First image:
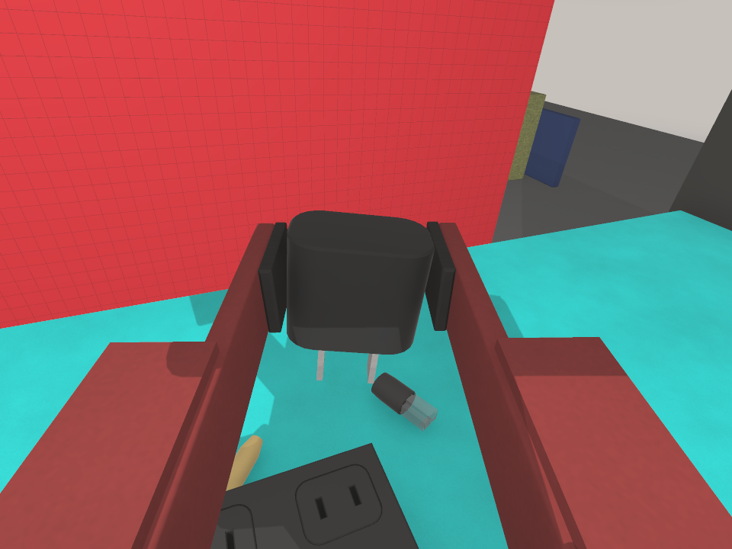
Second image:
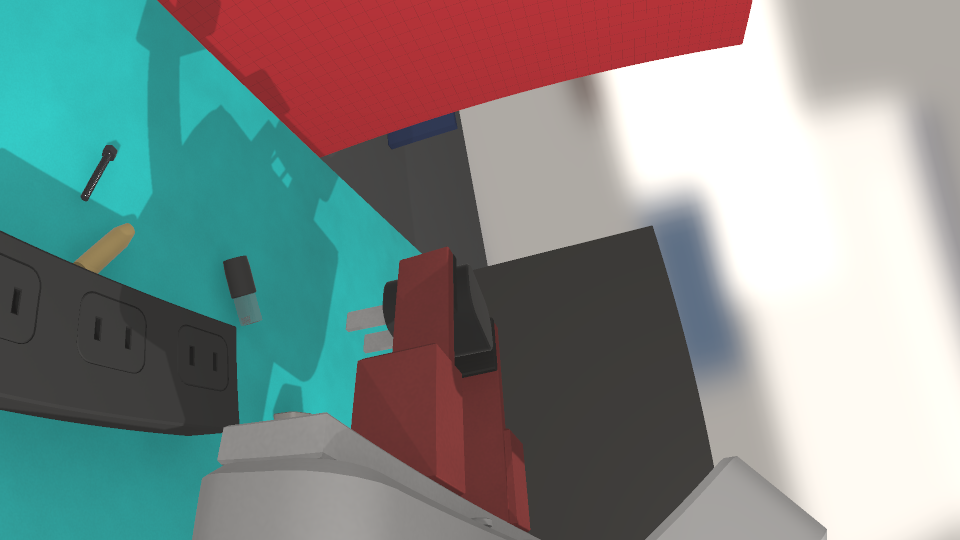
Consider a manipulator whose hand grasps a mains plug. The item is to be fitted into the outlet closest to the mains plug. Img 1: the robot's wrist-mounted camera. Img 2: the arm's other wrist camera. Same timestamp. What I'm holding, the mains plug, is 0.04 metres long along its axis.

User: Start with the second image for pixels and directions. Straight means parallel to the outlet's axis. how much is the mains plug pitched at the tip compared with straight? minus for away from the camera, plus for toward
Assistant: +3°
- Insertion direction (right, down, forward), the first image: [-0.05, 0.83, 0.55]
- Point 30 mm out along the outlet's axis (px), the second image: (261, 346)
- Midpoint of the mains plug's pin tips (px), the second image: (355, 333)
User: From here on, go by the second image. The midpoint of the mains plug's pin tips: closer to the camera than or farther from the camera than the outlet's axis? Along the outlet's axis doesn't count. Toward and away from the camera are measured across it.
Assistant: Closer
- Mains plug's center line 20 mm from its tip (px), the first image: (352, 311)
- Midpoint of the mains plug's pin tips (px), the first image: (345, 373)
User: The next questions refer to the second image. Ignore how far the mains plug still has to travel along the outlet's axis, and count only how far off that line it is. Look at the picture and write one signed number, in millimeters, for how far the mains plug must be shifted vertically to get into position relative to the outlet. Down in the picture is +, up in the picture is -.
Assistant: -2.6 mm
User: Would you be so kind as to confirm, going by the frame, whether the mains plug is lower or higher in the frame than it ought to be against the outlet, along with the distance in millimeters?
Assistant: Lower, 2.6 mm
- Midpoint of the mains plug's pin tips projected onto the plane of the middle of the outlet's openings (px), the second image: (203, 365)
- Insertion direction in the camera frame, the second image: [-0.95, 0.24, 0.18]
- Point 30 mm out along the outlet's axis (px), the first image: (339, 451)
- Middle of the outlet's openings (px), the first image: (338, 501)
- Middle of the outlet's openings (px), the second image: (203, 358)
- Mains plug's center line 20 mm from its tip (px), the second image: (415, 321)
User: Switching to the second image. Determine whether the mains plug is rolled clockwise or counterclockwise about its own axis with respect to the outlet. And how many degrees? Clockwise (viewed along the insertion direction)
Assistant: 20° clockwise
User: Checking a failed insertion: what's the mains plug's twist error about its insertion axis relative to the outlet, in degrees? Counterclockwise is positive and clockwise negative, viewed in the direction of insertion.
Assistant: -20°
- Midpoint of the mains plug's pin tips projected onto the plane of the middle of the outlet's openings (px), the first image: (340, 509)
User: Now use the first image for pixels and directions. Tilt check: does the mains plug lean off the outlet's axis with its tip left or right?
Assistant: Left
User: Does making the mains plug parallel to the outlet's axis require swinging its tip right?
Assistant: Yes
